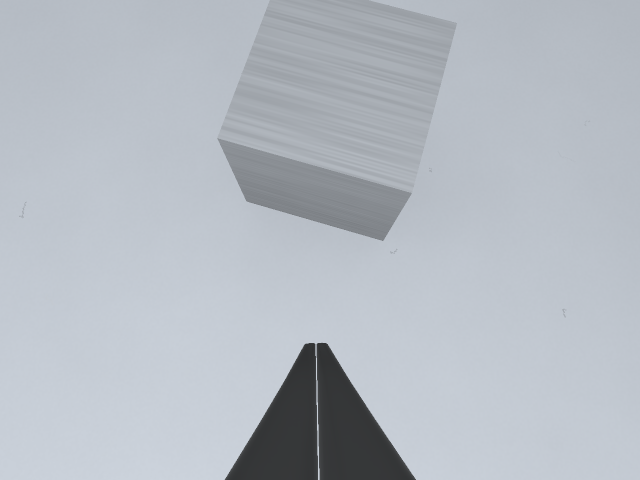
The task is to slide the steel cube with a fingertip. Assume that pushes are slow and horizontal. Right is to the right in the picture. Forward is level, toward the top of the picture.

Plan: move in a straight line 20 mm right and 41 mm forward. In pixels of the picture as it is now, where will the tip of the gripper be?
[403, 172]

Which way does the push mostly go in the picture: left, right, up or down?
up

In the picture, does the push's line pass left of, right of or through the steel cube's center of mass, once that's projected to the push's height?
Right of it

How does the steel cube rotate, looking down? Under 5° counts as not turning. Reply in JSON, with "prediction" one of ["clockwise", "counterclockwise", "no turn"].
{"prediction": "counterclockwise"}

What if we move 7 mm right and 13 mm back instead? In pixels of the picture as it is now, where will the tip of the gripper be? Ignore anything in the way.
[350, 418]

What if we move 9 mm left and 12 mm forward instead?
[274, 295]
